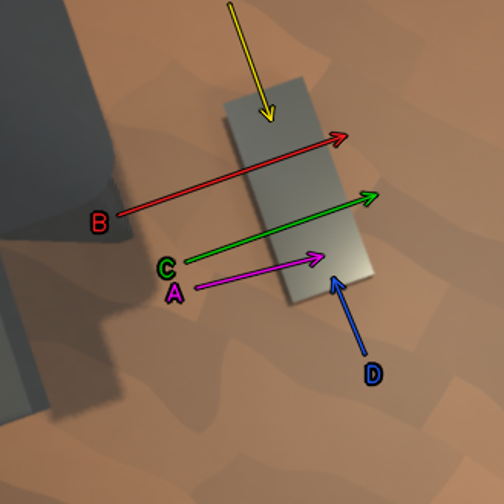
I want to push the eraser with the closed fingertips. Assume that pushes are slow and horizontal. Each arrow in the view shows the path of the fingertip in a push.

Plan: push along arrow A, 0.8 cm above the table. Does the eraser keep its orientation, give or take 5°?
No

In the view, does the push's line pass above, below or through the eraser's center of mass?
Below it

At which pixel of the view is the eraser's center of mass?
[299, 193]
